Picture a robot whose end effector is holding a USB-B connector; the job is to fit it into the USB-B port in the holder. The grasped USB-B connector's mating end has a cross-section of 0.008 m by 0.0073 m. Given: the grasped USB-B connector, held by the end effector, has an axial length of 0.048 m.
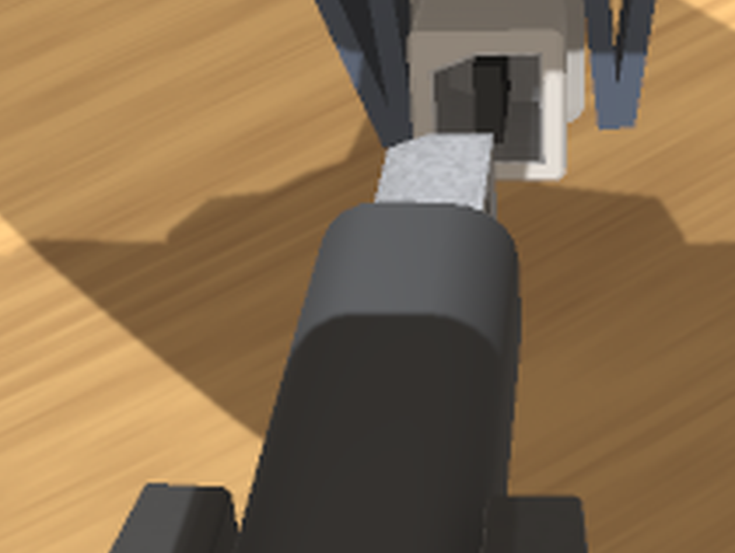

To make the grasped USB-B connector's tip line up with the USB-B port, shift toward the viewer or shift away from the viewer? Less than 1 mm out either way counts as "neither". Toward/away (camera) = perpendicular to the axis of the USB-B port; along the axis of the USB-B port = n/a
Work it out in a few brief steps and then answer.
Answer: Tip at (443, 180), USB-B port at (487, 109)
Gap along the axis ≈ 12.0 mm
Pushed straight in, it lands at (457, 112)
Its miss has a component of 8.2 px away from the viewer
Scale that way ≈ 11.82 px/mm
Offset = 8.2 / 11.82 = 0.7 mm
So: neither
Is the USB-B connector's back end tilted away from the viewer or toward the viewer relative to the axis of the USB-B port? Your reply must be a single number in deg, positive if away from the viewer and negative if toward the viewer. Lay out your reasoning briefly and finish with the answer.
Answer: Tip at (443, 180)
30 mm back along its center line: (385, 493)
If it were straight, that would be at (392, 434)
The difference has a component of 62.2 px away from the viewer
At about 14.77 px/mm, that's 62.2 / 14.77 = 4.2 mm
Its back end leans asin(4.2 / 30) = 8° that way, so its tip points toward the viewer
So: 8
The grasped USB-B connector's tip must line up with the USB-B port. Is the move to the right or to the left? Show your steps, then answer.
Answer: Tip at (443, 180), USB-B port at (487, 109)
Gap along the axis ≈ 12.0 mm
Pushed straight in, it lands at (457, 112)
Its miss has a component of 28.7 px to the left
Scale that way ≈ 12.94 px/mm
Offset = 28.7 / 12.94 = 2.2 mm
So: Right
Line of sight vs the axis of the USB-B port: 24°
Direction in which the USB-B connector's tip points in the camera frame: [0.03, -0.43, 0.90]
